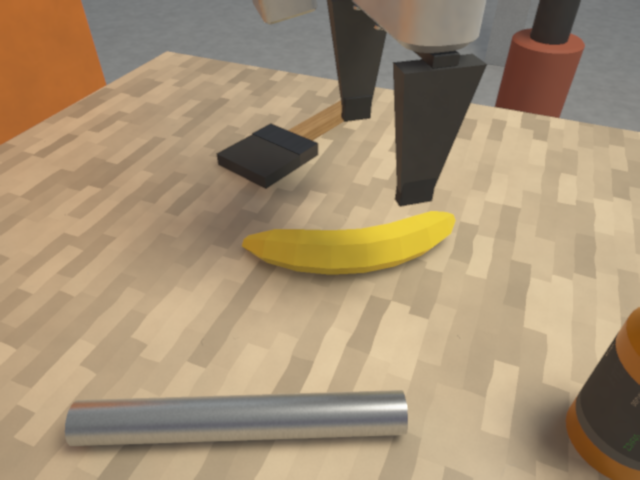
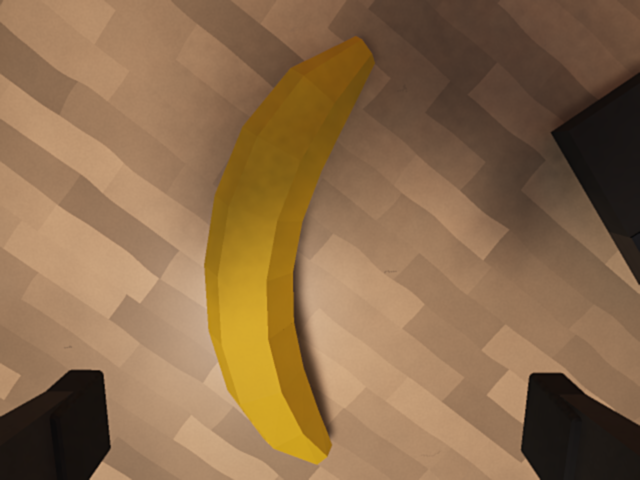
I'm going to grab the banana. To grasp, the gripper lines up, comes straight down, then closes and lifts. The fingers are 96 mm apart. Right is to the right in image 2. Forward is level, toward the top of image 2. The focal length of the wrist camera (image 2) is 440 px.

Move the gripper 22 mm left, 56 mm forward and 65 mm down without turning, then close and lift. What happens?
It's held firmly, and lifts cleanly.

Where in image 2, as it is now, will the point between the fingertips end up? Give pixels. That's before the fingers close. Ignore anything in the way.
(253, 160)

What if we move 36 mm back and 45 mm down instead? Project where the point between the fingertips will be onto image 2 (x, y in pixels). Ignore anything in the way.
(317, 429)
